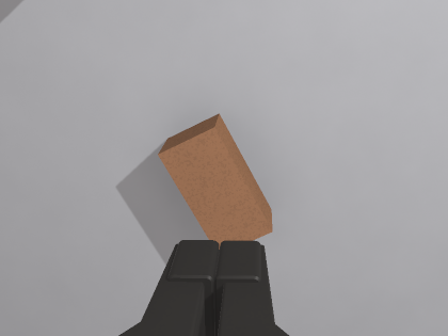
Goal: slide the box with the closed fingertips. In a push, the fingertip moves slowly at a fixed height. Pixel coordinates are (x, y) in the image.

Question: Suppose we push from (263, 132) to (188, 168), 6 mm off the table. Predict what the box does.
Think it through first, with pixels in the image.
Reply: In the image, it goes mostly left.
The center of mass is at (218, 184). Projected to the push's height, it's at (220, 178).
The push's line passes above the center of mass.
Pushing left, above the center of mass, turns it counterclockwise.
Answer: It slides, and turns counterclockwise by about 55° (seen from above).
